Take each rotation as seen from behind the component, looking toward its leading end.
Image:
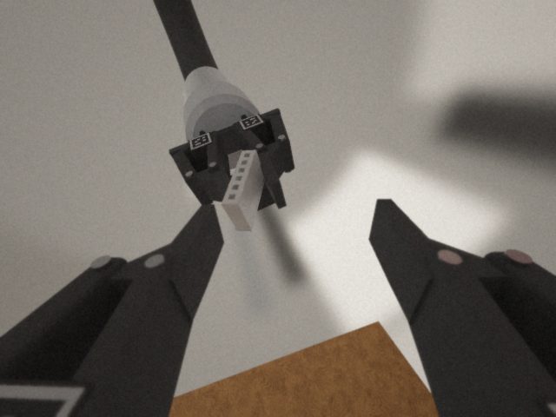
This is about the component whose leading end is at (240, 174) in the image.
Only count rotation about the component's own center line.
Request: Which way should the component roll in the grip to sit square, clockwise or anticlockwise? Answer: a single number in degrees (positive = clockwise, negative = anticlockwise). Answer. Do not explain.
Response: 30
